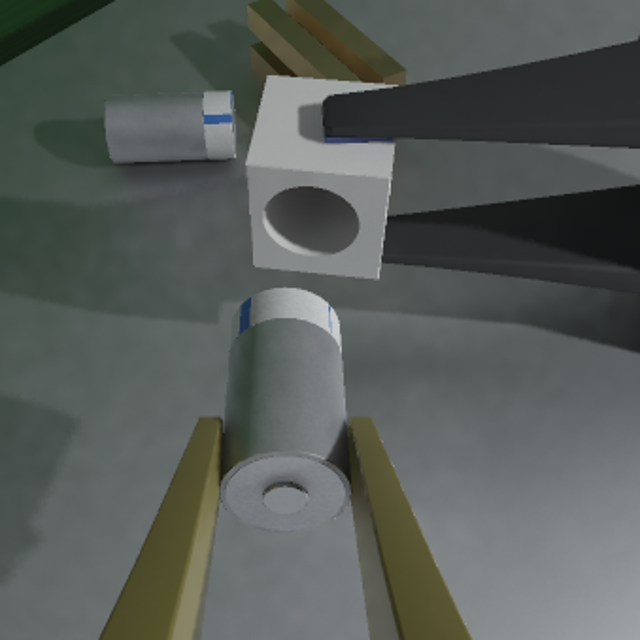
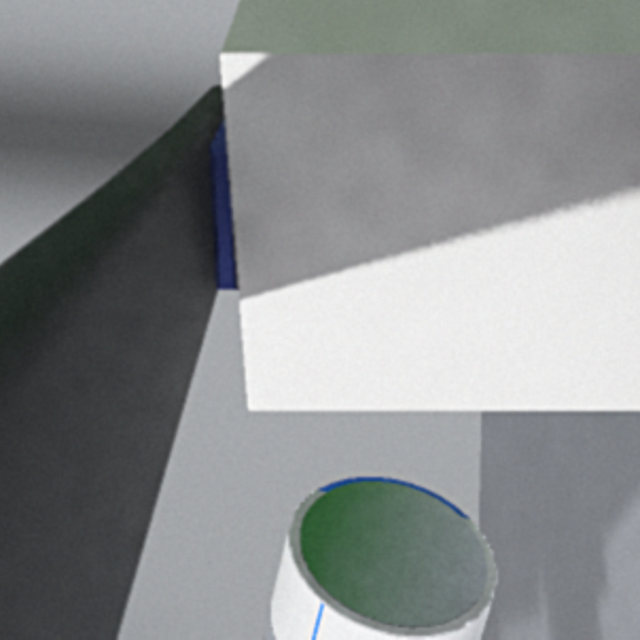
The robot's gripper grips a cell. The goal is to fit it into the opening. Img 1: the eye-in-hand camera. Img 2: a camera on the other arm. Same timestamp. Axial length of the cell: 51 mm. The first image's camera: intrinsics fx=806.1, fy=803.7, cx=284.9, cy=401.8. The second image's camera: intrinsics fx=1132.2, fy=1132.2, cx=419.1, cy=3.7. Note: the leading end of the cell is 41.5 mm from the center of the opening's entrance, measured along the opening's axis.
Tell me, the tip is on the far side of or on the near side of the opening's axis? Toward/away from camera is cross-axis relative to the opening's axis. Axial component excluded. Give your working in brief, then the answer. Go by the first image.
The first image: tip at [285, 330], opening at [310, 223]
The second image: tip at [394, 548], opening at [450, 273]
Let g be the gap along the axis, d the offset away from the first image's camera, and s the offset to the right in the first image
s ≈ -1.6 mm
In the first image it looks 25.7 mm out along the axis: 0.72 g + 0.69 d = 25.7
In the second image it looks -6.4 mm across the axis (right is positive): 0.99 d + 0.15 s = -6.4
Solving: g = 41.7 mm, d = -6.2 mm
=> Near side
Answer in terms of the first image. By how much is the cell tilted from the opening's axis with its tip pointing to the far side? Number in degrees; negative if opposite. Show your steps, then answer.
If it were straight, the cell would be seen about 54° from end-on
It's seen about 40° from end-on
Its tail end leans 54 - 40 = 14° to the near side, so its tip points to the far side
=> 14
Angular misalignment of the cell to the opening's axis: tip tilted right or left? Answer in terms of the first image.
Left
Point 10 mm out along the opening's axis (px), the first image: [306, 250]
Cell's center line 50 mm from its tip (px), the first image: [285, 495]
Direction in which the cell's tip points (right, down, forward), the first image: [0.00, -0.71, 0.70]
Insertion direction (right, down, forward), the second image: [0.00, -0.91, -0.41]
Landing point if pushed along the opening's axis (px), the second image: [390, 268]
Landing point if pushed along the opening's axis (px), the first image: [307, 205]
